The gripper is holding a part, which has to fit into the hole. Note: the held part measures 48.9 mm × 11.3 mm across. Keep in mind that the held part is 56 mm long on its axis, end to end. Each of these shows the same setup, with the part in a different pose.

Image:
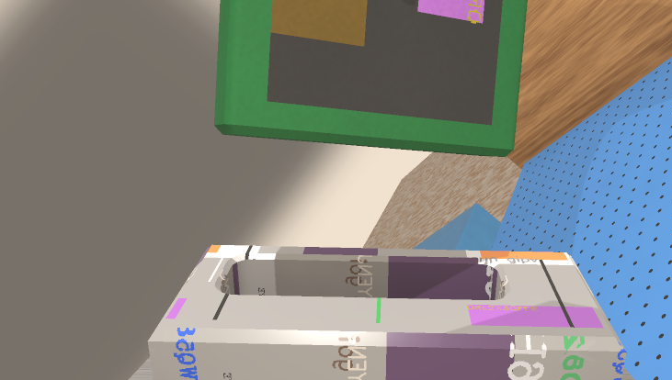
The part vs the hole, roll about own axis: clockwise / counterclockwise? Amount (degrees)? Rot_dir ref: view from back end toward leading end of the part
24 degrees counterclockwise

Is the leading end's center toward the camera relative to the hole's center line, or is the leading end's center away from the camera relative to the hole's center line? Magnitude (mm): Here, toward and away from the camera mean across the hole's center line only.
9.2 mm toward

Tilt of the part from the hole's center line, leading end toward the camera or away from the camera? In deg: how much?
17 degrees toward

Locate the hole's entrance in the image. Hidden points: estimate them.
[363, 275]

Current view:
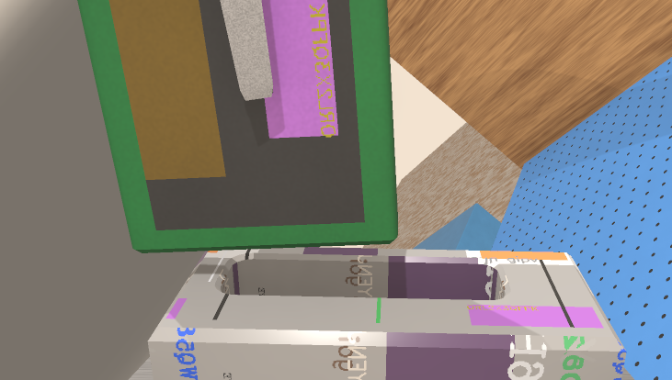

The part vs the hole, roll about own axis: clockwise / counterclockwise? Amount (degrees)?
1 degree clockwise

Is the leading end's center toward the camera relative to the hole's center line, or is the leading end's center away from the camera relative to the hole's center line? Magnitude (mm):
3.0 mm away

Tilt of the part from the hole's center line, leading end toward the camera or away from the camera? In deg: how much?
1 degree toward

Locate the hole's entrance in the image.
[363, 275]

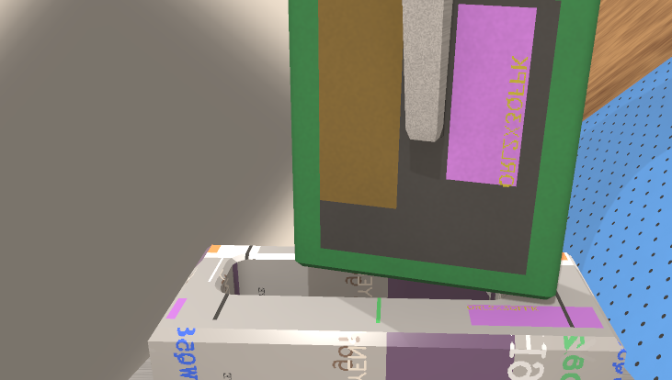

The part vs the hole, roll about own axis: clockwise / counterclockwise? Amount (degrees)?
13 degrees clockwise

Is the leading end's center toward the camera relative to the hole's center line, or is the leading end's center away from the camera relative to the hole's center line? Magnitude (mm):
0.4 mm toward

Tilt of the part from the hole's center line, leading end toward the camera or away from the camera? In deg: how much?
0 degrees

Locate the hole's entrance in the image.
[363, 275]

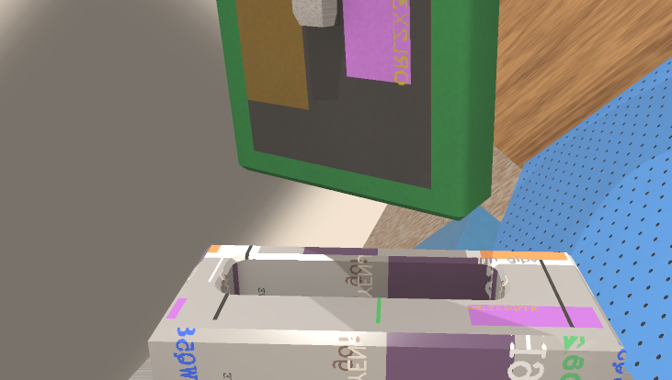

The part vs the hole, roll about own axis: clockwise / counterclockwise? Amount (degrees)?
33 degrees clockwise

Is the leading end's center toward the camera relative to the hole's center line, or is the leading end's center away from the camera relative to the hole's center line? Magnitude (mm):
0.9 mm toward

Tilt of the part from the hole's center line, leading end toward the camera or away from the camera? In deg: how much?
3 degrees away

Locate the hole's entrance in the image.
[363, 275]

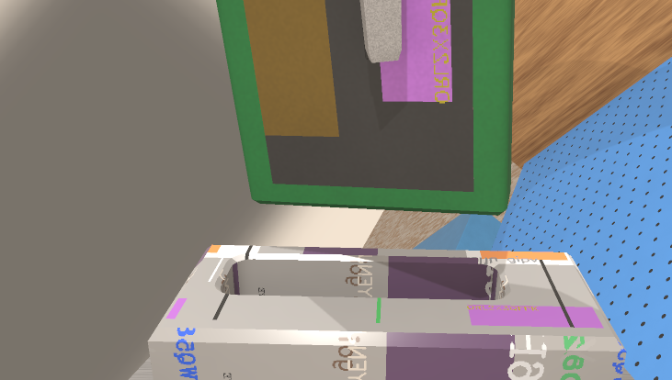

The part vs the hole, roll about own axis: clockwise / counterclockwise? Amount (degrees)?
13 degrees clockwise

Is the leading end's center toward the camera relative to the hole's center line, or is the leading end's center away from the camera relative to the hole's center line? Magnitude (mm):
4.8 mm away

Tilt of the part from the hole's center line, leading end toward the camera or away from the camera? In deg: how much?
4 degrees away

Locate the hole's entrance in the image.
[363, 275]

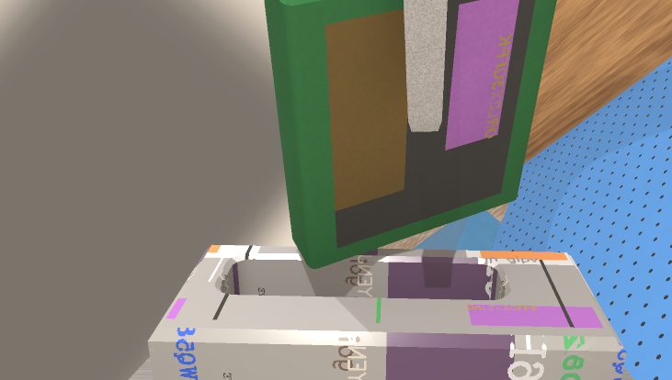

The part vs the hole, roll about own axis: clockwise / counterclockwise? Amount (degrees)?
28 degrees counterclockwise

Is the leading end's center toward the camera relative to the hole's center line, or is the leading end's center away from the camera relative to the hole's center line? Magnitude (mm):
15.6 mm away

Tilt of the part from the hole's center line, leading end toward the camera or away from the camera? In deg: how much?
20 degrees away

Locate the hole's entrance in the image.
[363, 275]

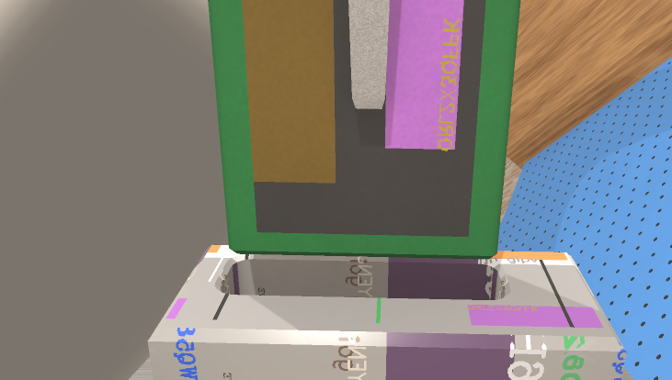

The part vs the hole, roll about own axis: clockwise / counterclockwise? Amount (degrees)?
0 degrees

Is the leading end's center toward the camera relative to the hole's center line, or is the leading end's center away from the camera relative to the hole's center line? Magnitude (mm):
0.0 mm

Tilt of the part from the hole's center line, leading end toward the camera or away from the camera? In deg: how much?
0 degrees

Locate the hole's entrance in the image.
[363, 275]

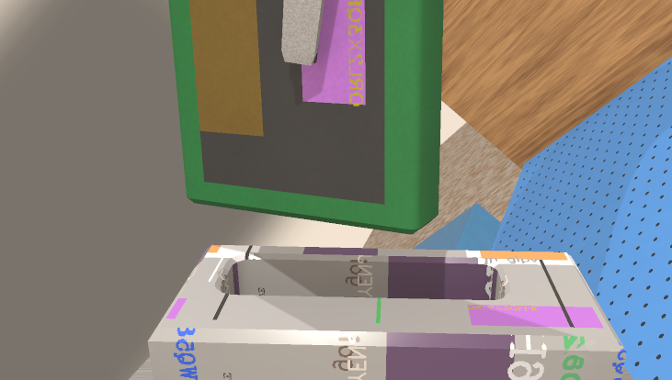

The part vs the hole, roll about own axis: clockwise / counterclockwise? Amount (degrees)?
25 degrees clockwise

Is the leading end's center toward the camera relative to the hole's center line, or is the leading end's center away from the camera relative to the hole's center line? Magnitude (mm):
1.6 mm away

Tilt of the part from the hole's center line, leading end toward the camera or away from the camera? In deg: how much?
6 degrees toward

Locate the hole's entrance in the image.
[363, 275]
